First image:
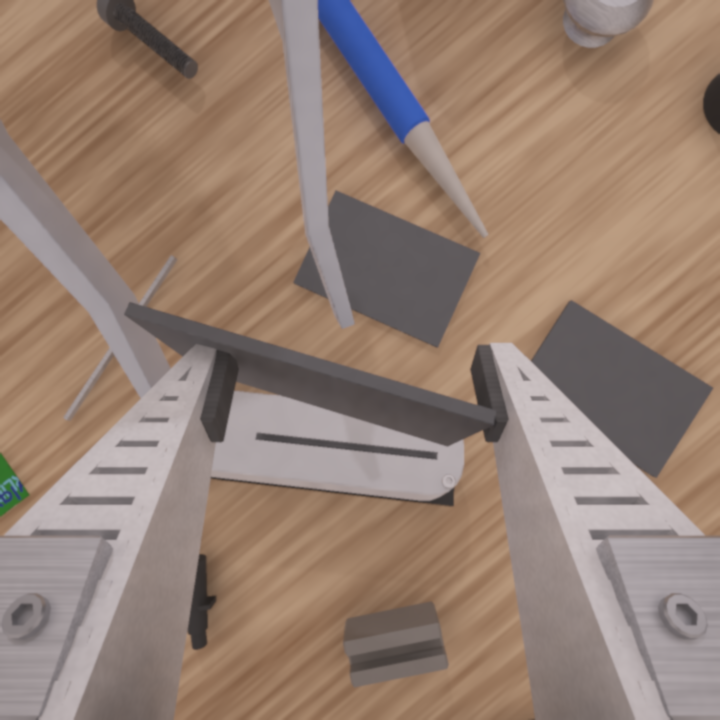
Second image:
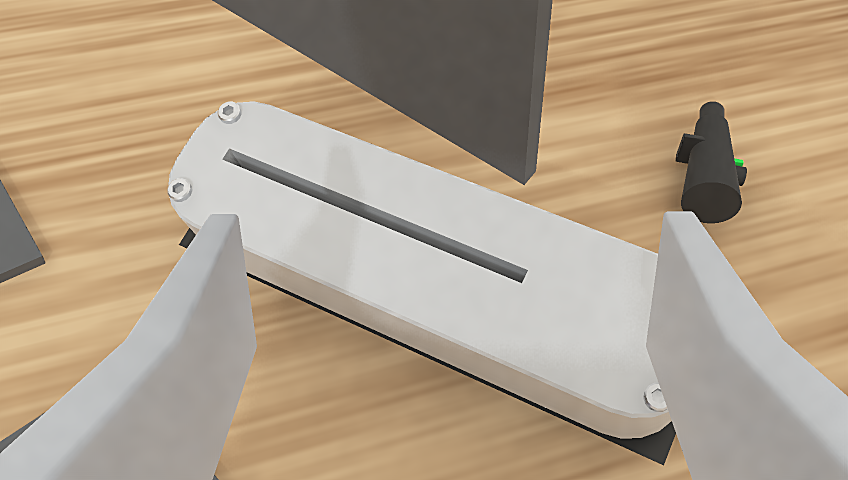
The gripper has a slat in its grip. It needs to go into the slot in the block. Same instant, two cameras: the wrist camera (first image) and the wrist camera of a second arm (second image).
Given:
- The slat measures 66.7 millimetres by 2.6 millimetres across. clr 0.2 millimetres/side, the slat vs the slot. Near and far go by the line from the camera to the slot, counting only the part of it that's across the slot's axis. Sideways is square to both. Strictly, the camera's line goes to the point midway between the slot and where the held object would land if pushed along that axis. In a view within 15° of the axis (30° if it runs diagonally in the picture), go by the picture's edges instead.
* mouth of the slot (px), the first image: (346, 445)
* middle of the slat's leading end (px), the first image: (324, 404)
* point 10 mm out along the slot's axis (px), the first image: (345, 440)
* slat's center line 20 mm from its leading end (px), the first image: (316, 388)
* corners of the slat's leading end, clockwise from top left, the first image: (209, 363), (448, 436), (446, 446), (205, 372)
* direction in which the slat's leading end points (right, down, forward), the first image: [0.02, 0.26, 0.97]
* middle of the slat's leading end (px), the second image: (328, 60)
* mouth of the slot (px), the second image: (366, 211)
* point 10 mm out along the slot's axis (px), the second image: (356, 188)
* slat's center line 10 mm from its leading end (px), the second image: (315, 7)
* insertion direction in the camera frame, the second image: [0.12, 0.39, 0.91]
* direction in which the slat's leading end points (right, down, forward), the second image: [0.06, 0.49, 0.87]
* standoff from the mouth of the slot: 52 mm
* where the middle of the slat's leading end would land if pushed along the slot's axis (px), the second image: (389, 219)
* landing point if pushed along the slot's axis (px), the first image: (332, 445)
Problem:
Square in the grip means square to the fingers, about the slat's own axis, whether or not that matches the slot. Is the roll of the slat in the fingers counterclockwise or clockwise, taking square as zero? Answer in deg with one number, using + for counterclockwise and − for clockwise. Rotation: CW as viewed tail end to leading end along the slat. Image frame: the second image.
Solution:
-17
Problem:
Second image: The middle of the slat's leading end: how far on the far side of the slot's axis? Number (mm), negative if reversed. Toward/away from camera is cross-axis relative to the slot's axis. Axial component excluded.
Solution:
-3
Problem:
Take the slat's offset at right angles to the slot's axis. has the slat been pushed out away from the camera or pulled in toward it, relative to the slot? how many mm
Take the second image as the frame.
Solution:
pulled in toward the camera, 3 mm
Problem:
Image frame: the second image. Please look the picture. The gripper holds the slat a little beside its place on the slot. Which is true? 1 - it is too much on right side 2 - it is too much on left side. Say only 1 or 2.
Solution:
1
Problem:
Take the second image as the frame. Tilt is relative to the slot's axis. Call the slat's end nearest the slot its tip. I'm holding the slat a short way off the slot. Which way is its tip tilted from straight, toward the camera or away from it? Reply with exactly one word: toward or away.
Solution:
toward
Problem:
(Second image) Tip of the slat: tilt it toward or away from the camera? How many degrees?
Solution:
Away, 4°
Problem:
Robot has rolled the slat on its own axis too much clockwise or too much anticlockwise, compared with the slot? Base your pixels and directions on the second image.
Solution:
clockwise
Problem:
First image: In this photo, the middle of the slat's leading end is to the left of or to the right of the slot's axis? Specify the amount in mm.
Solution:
5 mm left
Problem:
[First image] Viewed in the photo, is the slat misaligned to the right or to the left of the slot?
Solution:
Left
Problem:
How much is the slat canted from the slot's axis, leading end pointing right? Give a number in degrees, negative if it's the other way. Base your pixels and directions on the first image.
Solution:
1
